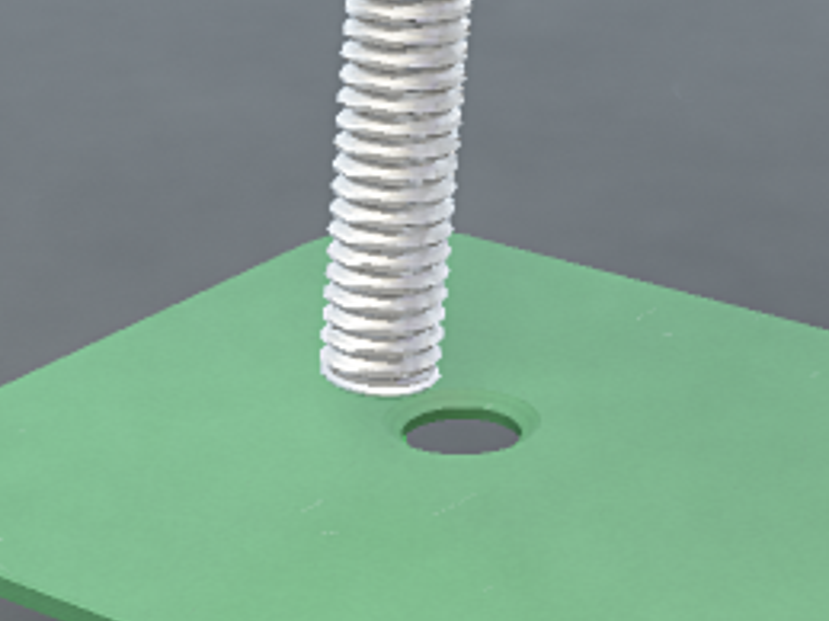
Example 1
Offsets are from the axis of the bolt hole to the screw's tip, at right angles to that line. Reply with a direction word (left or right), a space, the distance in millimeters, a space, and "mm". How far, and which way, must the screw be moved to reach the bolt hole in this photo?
right 8 mm
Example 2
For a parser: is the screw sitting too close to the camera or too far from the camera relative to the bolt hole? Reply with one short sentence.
It is too close to the camera.
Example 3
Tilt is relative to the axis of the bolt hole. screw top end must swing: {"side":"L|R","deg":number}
{"side":"L","deg":5}
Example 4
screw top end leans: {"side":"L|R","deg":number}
{"side":"R","deg":5}
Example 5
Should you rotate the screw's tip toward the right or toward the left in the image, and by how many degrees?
Toward the right, 5°
